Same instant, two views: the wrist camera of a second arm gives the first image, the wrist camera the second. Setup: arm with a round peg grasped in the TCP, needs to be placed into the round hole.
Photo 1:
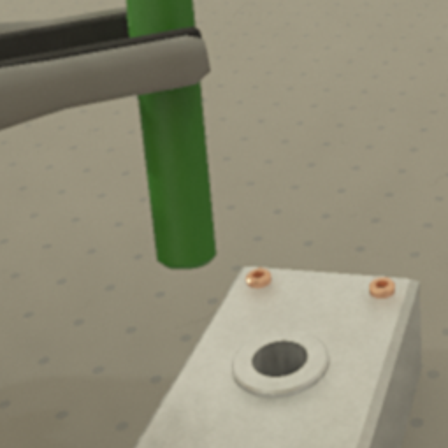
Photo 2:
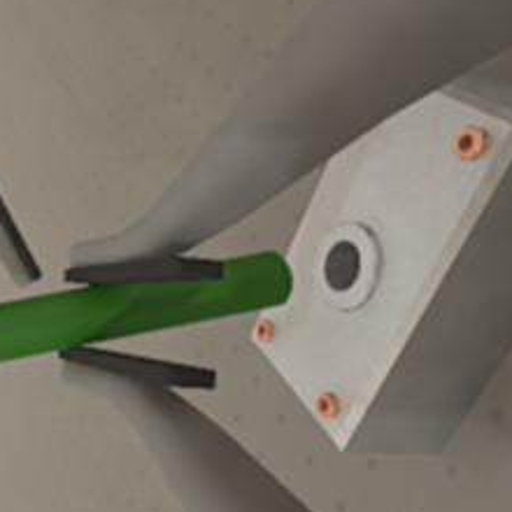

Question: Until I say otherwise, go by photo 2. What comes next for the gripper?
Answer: Tilt the round peg's back end 16 degrees up in the image and 6 degrees closer to the camera, pivoting on its tip. Shift the round peg 2.6 mm up in the image and 10.6 mm farther from the camera. Then push it straight in.
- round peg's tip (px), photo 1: (187, 263)
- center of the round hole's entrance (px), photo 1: (279, 358)
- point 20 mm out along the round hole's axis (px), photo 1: (261, 250)
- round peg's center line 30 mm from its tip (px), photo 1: (164, 43)
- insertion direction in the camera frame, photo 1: [0.09, 0.80, 0.59]
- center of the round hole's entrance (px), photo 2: (341, 266)
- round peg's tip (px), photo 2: (281, 276)
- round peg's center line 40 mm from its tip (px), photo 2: (22, 328)
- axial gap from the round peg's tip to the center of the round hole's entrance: 18.6 mm
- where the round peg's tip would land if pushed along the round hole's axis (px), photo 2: (387, 286)
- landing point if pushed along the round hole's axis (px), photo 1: (210, 361)
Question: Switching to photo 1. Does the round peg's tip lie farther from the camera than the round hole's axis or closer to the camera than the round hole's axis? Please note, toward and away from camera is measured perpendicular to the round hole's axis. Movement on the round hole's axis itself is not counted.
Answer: farther
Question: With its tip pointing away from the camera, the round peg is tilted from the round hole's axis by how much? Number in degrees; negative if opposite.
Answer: -16
